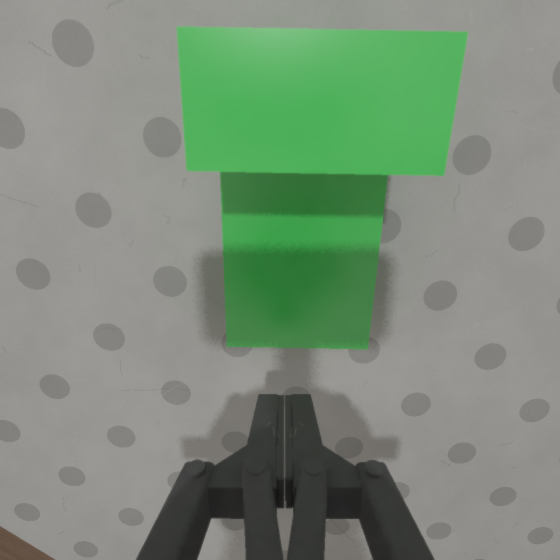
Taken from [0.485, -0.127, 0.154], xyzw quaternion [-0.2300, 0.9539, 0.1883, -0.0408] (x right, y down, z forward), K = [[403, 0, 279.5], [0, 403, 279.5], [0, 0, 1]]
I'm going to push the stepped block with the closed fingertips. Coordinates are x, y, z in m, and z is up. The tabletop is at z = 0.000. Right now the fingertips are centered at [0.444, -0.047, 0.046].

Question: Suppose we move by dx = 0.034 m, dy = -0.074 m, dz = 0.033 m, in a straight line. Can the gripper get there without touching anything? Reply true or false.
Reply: true

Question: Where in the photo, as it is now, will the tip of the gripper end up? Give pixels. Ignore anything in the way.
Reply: [304, 161]

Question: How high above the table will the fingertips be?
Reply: 0.079 m

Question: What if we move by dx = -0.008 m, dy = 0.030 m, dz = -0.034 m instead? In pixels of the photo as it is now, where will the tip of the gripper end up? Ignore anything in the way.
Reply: [270, 411]
